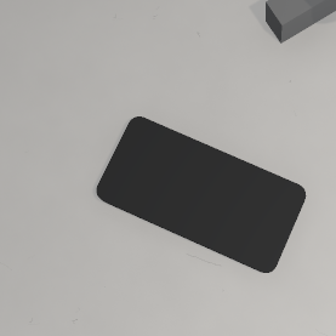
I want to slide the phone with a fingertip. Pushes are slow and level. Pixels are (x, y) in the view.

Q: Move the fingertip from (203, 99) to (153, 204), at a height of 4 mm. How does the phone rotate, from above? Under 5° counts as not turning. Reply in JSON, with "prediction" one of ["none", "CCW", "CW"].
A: {"prediction": "CCW"}

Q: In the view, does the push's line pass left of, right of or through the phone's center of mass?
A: Left of it

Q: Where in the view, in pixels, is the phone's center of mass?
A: (201, 193)

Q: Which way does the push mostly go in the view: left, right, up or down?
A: down
